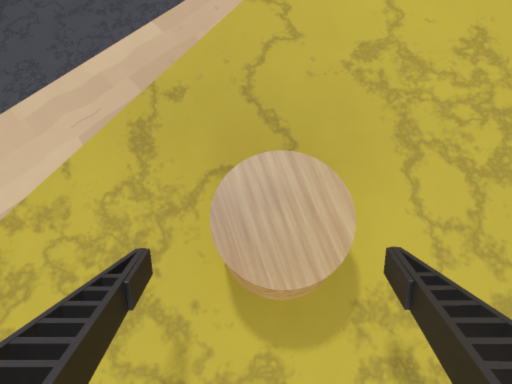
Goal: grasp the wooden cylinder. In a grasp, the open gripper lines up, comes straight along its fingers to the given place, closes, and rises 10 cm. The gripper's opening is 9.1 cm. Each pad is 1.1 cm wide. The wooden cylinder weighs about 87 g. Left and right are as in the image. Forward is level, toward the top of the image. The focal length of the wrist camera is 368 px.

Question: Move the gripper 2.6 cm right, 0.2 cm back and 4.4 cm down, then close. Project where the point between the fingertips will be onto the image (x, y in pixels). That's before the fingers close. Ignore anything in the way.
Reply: (318, 281)

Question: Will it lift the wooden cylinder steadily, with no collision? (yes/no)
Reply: no
